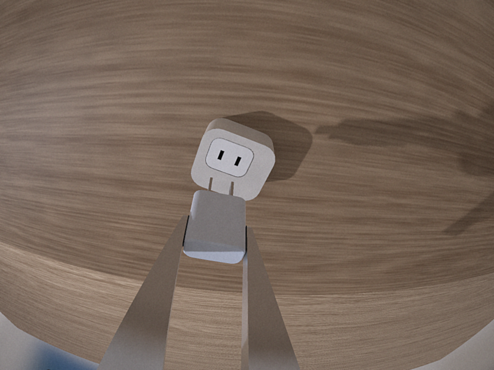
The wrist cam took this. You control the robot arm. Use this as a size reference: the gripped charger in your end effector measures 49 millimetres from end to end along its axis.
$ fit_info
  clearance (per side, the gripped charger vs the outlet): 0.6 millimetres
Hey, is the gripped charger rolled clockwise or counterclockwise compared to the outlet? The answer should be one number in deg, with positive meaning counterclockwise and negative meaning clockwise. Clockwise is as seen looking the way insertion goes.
7

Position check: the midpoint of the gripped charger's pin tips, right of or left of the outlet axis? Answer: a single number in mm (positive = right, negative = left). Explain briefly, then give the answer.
Tip at (221, 182), outlet at (229, 158)
Gap along the axis ≈ 31.2 mm
Pushed straight in, it lands at (226, 159)
Its miss has a component of 3.0 px left
Scale that way ≈ 1.42 px/mm
Offset = 3.0 / 1.42 = 2.1 mm
Final answer: -2.1

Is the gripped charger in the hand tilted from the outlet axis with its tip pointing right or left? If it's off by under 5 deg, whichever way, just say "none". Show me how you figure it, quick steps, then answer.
Tip at (221, 182)
30 mm back along its center line: (216, 222)
If it were straight, that would be at (214, 215)
The difference has a component of 3.3 px right
At about 1.98 px/mm, that's 3.3 / 1.98 = 1.7 mm
Its rear end leans asin(1.7 / 30) = 3° that way, so its tip points left
Final answer: none

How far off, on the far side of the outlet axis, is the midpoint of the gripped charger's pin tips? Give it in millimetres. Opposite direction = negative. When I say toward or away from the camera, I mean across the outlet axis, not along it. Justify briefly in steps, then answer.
Tip at (221, 182), outlet at (229, 158)
Gap along the axis ≈ 31.2 mm
Pushed straight in, it lands at (226, 159)
Its miss has a component of 1.4 px farther from the camera
Scale that way ≈ 1.26 px/mm
Offset = 1.4 / 1.26 = 1.1 mm
Final answer: 1.1

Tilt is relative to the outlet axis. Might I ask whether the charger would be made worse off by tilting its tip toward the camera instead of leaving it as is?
Yes

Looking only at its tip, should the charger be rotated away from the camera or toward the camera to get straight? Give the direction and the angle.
Away from the camera, 9°

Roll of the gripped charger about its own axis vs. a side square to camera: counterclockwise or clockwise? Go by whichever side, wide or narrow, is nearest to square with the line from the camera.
clockwise

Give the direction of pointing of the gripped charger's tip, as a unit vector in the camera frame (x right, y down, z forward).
[0.00, -0.67, 0.74]

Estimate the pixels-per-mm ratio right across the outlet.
1.4

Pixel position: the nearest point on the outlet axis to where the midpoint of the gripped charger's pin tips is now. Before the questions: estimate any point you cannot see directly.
(224, 182)
